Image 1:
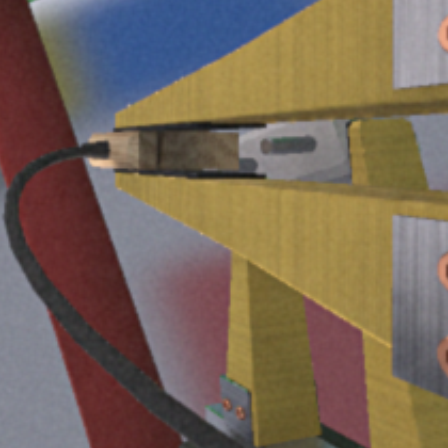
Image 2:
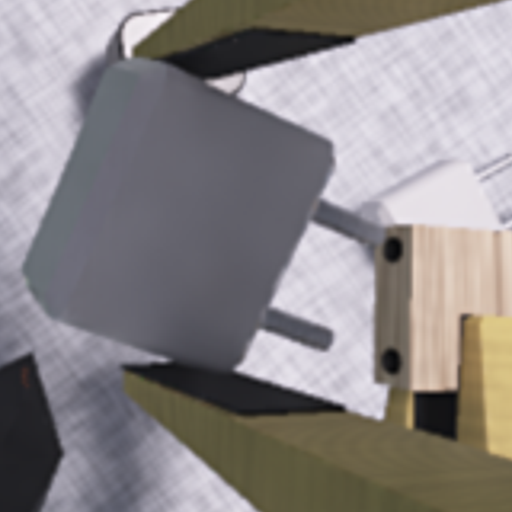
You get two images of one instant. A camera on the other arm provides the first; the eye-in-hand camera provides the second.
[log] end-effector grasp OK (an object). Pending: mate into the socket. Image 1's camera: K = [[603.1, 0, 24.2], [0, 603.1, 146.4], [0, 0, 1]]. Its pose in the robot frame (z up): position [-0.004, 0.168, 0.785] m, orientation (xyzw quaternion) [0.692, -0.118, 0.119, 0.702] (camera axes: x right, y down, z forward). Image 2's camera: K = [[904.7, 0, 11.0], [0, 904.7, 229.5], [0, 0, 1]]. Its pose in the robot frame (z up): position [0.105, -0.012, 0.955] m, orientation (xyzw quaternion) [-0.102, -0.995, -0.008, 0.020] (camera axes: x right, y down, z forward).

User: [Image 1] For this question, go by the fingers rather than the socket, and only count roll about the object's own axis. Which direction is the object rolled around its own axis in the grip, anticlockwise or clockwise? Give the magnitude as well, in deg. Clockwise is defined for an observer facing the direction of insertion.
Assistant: clockwise, 14°
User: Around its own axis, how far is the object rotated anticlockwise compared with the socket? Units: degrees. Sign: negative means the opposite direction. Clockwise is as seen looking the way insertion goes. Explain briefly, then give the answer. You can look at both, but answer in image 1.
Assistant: Across its tip, its midline runs from (234, 150) to (238, 165)
Matched to the socket, that would run from (236, 150) to (236, 166)
So it's rolled about 18° clockwise
=> -18
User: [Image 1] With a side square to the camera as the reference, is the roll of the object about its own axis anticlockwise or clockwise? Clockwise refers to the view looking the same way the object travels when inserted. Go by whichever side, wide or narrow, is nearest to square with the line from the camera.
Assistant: clockwise
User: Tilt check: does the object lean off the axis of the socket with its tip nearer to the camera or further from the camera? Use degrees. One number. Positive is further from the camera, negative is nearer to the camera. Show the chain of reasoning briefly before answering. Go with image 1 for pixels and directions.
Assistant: Tip at (236, 158)
30 mm back along its center line: (307, 153)
If it were straight, that would be at (333, 158)
The difference has a component of 22.1 px further from the camera
At about 2.62 px/mm, that's 22.1 / 2.62 = 8.4 mm
Its tail end leans asin(8.4 / 30) = 16° that way, so its tip points nearer to the camera
=> -16
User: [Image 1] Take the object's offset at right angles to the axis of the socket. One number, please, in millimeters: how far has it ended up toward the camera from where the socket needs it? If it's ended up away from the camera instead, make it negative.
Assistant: -2.4 mm
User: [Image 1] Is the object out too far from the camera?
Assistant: Yes
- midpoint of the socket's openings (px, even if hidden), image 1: (206, 150)
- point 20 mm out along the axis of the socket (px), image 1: (274, 151)
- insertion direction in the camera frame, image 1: [-0.97, -0.01, -0.26]
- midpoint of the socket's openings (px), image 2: (392, 305)
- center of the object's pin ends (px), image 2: (352, 289)
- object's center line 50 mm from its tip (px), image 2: (88, 183)
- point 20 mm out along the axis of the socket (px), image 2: (297, 302)
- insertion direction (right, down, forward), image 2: [0.93, 0.06, 0.37]
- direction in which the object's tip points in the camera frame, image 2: [0.89, 0.33, 0.30]
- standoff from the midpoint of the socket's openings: 10.3 mm
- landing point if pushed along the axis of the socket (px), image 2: (400, 291)
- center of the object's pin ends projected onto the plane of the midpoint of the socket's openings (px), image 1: (200, 158)
